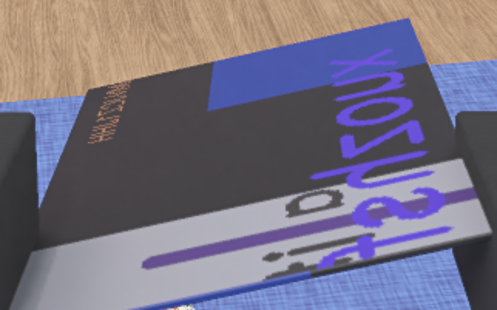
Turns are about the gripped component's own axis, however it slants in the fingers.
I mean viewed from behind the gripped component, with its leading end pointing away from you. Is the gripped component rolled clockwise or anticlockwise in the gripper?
anticlockwise
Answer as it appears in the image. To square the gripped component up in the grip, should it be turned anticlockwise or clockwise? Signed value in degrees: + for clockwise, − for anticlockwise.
13
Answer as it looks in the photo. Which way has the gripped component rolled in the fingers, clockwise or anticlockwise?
anticlockwise
